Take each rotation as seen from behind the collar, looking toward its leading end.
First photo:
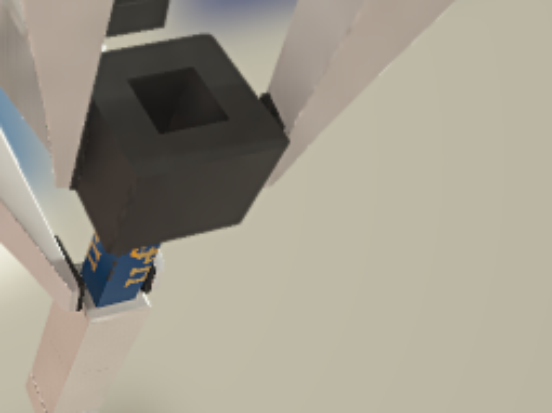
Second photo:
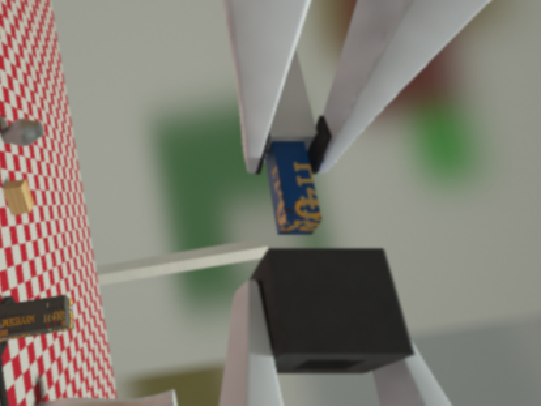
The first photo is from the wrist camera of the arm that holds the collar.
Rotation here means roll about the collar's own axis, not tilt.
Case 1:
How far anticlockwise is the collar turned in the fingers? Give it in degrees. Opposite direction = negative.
+16

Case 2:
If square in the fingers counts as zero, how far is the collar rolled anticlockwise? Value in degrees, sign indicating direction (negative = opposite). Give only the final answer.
+16
